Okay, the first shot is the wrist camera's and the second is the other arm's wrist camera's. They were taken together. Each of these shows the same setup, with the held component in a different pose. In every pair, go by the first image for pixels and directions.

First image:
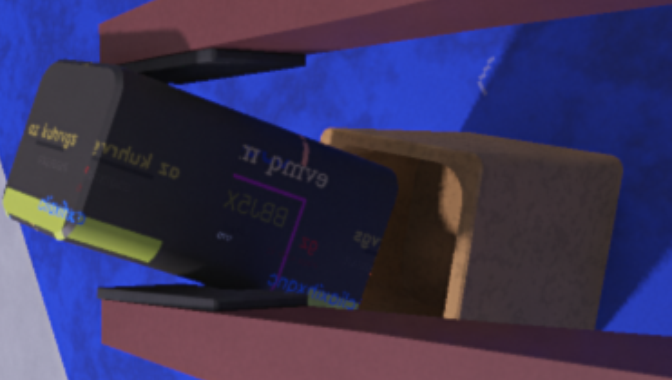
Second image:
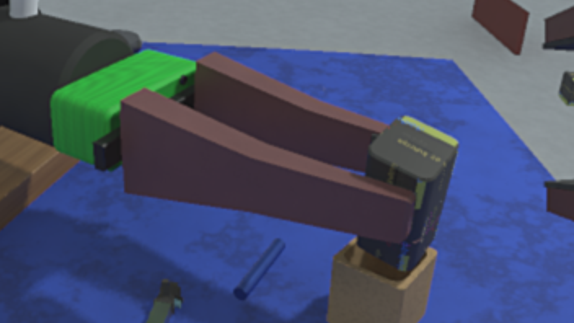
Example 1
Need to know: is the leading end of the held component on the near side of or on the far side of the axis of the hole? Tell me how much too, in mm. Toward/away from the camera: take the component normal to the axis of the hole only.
Far side, 3.1 mm
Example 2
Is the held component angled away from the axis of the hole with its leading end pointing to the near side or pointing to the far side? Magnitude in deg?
Near side, 4 deg
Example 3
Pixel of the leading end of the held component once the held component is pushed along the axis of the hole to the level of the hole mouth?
(366, 235)

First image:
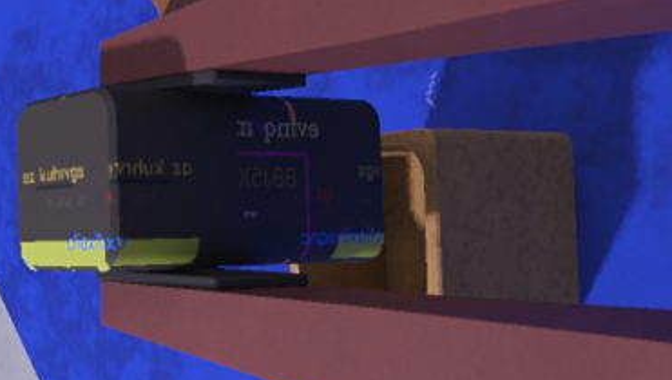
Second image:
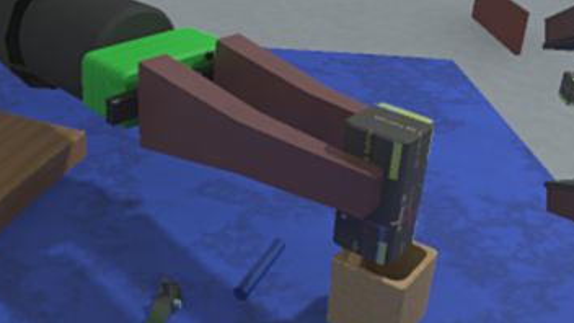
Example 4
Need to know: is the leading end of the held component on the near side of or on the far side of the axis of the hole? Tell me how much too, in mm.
Near side, 2.6 mm
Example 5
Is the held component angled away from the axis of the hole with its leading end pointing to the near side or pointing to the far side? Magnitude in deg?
0 deg
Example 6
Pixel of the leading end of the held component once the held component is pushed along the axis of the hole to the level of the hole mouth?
(368, 183)
